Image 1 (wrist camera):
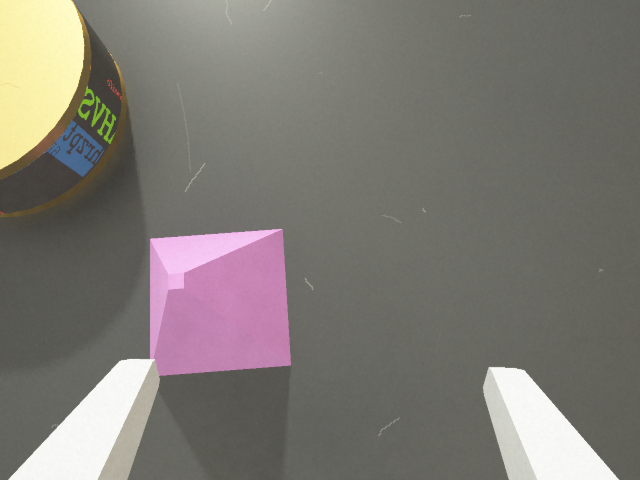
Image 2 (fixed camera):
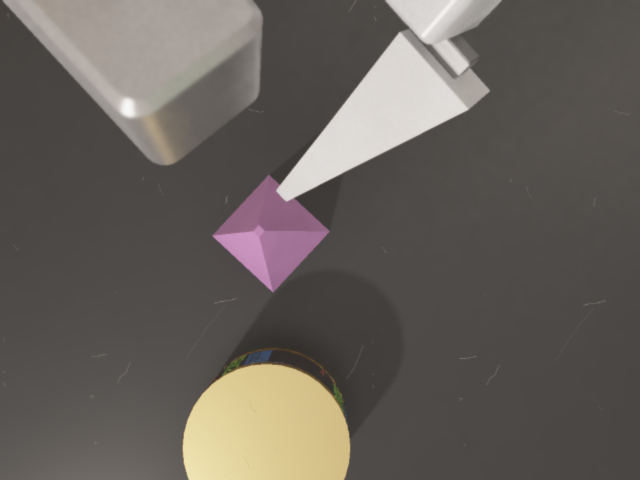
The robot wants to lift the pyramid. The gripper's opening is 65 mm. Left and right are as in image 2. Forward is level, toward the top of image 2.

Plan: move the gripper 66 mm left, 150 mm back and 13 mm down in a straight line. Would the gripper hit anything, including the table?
No.
